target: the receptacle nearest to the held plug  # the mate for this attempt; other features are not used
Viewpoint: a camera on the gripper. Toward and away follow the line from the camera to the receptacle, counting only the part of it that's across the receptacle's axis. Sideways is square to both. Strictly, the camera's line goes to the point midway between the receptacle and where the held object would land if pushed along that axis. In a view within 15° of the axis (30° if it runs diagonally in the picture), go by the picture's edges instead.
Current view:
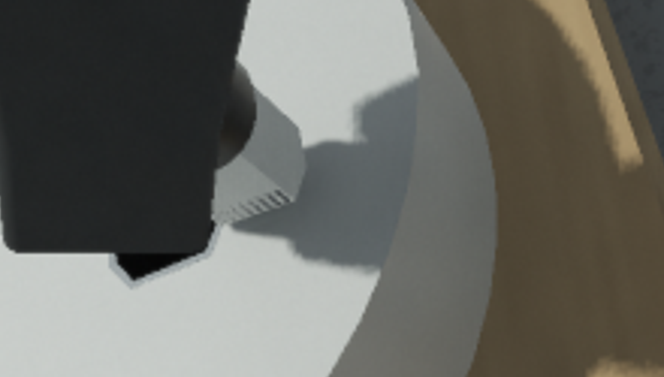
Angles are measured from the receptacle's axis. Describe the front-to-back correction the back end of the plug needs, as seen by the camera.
Leaning away from the camera
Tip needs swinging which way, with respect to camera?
Toward the camera.
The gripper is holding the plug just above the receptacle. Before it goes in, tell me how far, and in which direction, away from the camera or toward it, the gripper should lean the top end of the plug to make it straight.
11 degrees, away from the camera
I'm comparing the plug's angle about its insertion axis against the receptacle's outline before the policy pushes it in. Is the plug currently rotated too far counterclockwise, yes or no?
No.
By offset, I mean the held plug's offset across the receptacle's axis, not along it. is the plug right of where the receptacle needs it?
yes
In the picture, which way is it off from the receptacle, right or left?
right
